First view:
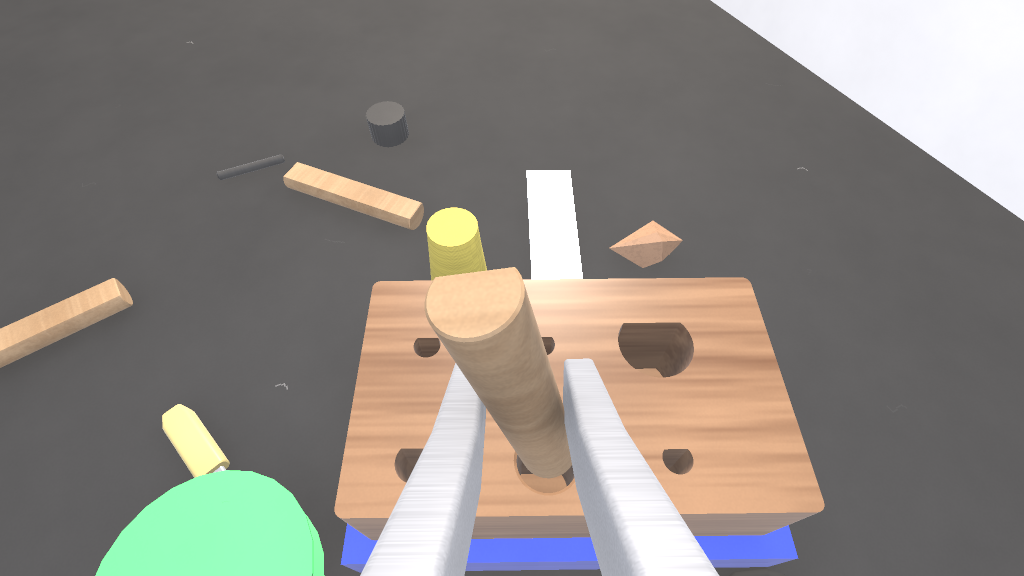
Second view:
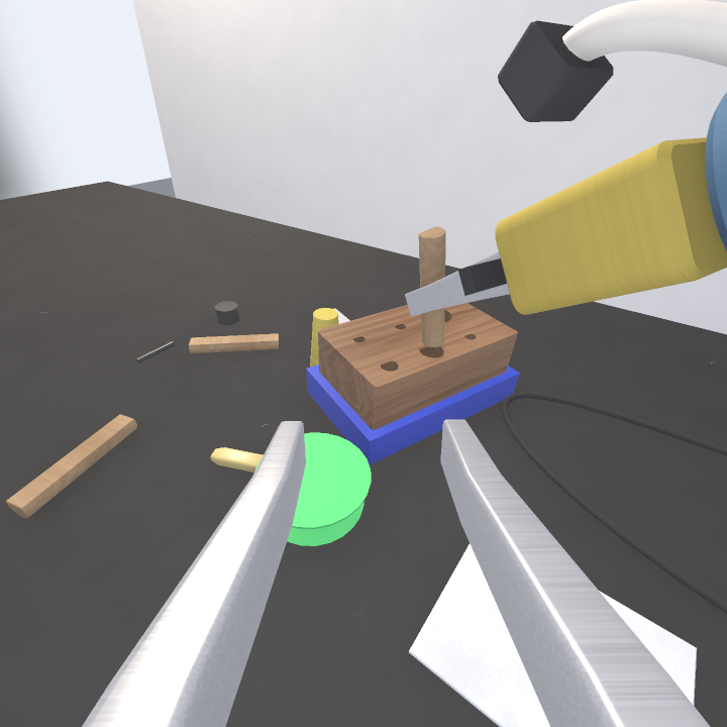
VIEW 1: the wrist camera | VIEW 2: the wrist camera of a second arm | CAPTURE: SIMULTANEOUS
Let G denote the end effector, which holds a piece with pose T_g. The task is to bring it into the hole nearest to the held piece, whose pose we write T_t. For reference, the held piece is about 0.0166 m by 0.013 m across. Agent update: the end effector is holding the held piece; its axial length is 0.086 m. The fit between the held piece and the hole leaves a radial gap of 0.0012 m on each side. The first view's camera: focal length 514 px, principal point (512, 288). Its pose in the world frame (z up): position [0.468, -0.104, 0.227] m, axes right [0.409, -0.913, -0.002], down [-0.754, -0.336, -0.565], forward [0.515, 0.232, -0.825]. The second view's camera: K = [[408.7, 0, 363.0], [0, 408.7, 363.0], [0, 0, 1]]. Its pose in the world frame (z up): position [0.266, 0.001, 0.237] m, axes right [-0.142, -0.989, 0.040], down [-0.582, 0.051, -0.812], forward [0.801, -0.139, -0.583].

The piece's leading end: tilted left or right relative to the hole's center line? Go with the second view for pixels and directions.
Right

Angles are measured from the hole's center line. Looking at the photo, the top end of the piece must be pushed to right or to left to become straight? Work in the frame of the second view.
right

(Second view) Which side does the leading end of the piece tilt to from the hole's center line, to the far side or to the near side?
Far side

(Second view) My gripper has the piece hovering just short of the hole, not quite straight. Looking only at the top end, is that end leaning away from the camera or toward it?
Toward the camera.
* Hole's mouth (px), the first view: (547, 460)
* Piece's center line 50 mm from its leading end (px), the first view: (516, 383)
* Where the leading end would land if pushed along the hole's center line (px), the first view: (546, 457)
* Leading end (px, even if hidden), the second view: (433, 340)
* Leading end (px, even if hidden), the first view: (548, 449)
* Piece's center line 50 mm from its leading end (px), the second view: (432, 283)
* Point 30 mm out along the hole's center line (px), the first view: (553, 427)
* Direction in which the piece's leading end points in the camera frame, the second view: [0.12, 0.73, 0.67]
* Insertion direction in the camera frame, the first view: [0.00, 0.56, 0.83]
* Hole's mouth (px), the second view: (432, 350)

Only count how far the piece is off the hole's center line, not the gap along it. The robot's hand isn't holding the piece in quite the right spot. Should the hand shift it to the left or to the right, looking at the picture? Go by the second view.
It should shift it to the right.

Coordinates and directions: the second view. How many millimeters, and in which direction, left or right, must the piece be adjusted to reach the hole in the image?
1 mm, right
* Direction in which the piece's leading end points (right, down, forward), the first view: [0.20, 0.54, 0.82]

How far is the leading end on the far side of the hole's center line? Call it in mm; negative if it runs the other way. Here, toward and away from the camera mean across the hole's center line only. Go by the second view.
1
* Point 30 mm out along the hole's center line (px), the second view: (438, 315)
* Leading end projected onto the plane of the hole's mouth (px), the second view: (431, 349)
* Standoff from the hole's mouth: 8 mm

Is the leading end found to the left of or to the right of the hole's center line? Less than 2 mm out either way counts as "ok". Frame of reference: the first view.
ok

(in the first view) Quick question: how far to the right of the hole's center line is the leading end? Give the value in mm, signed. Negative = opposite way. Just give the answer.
0

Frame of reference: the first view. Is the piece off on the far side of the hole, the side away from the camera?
Yes

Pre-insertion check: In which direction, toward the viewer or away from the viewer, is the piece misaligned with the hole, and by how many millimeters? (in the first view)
Away from the viewer, 1 mm
